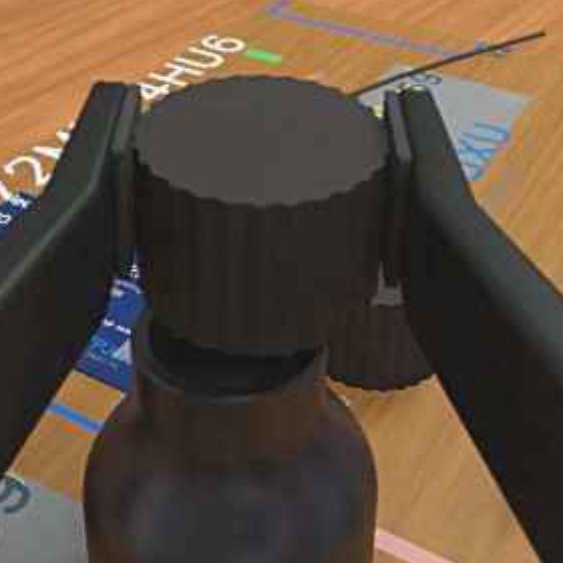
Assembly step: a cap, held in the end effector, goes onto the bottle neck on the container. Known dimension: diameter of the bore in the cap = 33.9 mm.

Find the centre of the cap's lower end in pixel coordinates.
[258, 273]

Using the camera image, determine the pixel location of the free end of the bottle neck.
[228, 329]

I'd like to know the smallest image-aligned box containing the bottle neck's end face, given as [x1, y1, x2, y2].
[133, 271, 322, 397]

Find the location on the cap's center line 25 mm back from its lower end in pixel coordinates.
[261, 140]

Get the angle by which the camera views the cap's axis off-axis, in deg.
52°

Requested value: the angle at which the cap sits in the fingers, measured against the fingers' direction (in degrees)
90°

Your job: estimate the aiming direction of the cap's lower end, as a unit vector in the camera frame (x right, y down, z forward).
[-0.03, 0.89, 0.46]

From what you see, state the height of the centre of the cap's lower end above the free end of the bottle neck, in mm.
10.9 mm

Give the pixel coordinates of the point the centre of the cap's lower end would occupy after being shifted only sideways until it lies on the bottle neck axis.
[227, 275]

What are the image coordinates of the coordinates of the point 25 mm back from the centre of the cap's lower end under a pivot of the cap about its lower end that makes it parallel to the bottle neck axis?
[258, 139]

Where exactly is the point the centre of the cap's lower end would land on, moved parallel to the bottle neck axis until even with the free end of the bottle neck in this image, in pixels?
[258, 327]

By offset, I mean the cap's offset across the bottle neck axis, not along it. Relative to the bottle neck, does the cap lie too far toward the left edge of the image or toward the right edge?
It lies too far toward the right edge.

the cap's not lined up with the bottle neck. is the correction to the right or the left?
to the left

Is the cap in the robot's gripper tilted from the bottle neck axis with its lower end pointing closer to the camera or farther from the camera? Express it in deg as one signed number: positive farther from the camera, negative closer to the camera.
1

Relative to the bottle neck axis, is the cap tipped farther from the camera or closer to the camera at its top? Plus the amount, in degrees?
closer, 1°

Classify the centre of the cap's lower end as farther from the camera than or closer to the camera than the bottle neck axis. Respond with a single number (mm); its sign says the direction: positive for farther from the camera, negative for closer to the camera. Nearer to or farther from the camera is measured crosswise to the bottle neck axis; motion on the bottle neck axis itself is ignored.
0.4

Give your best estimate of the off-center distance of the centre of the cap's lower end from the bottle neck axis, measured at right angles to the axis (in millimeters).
4.9 mm
